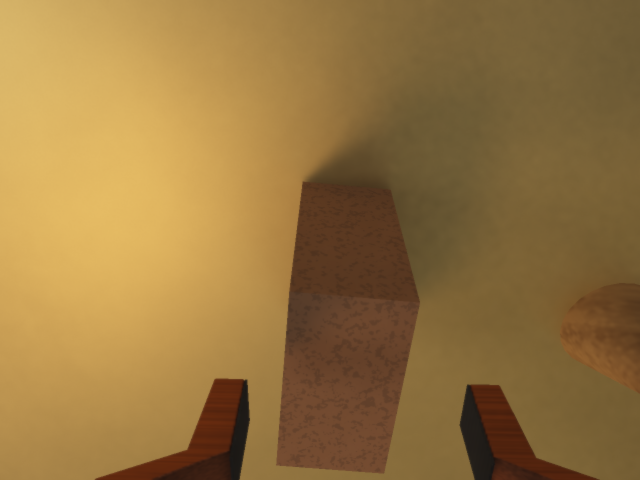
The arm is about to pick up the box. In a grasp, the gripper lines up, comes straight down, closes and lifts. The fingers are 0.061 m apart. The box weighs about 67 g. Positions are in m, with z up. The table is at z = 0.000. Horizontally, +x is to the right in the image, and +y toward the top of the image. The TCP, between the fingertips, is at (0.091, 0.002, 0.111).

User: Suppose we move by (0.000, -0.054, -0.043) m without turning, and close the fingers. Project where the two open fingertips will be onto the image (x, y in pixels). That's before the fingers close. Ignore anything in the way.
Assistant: (270, 424) and (422, 427)

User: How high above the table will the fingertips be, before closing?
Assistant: 0.068 m

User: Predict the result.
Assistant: It's held firmly, and lifts cleanly.

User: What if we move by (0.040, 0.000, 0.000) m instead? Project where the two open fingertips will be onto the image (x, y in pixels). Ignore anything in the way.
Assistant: (388, 401) and (603, 406)

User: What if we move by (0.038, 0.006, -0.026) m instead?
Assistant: (377, 330) and (568, 334)

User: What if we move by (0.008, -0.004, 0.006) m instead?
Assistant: (274, 426) and (493, 431)

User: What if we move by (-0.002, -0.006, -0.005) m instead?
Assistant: (244, 402) and (449, 407)

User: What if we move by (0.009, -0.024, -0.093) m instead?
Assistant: (298, 291) and (432, 294)

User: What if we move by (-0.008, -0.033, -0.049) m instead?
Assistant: (250, 372) and (405, 376)

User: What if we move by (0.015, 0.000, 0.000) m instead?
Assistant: (301, 400) and (516, 405)

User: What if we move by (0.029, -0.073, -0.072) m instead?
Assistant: (341, 405) and (473, 408)
